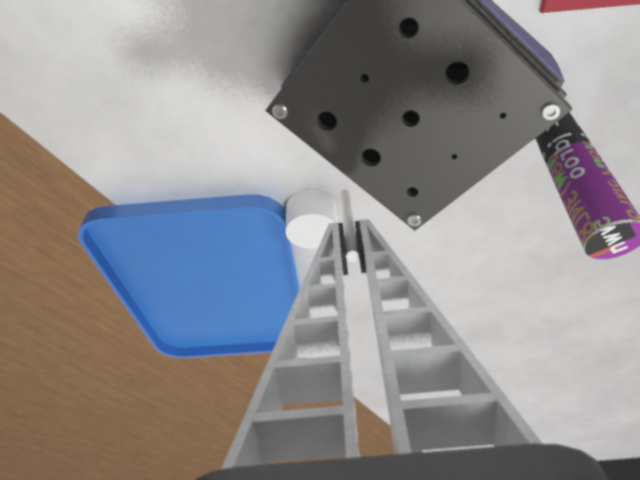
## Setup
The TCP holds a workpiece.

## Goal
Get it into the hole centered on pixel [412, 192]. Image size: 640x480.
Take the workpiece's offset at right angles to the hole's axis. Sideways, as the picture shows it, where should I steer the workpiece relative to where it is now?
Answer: Further right

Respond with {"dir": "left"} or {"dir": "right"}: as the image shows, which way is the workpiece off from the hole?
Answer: {"dir": "left"}

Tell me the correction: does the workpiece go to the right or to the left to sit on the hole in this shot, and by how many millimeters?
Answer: To the right, 30.3 millimeters

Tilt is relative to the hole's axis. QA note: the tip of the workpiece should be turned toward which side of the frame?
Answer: Right

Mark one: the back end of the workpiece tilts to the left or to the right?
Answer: right

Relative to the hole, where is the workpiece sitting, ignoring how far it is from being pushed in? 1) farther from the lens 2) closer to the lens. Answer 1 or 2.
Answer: 1

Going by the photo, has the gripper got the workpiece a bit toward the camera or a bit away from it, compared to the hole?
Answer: A bit away from the camera, 8.7 mm.

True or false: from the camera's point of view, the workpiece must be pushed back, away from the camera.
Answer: False

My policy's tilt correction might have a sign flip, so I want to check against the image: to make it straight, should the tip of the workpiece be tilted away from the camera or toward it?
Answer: The tip should be tilted toward the camera.

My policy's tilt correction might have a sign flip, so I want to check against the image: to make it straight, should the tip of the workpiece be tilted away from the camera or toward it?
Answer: The tip should be tilted toward the camera.

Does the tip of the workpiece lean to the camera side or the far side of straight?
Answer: It leans to the far side, by 11°.
